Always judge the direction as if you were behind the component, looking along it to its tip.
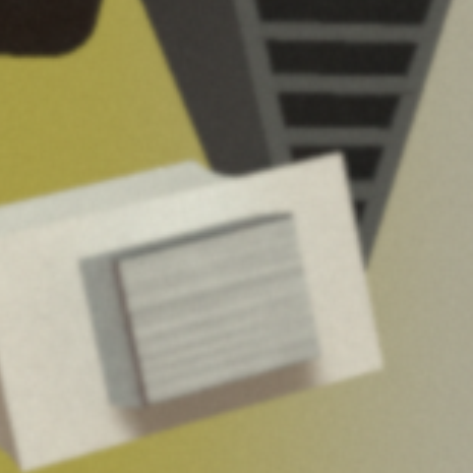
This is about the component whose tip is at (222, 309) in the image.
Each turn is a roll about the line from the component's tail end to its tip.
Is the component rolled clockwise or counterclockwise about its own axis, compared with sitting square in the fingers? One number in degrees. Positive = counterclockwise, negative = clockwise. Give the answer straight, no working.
-12
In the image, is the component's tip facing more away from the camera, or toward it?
Toward
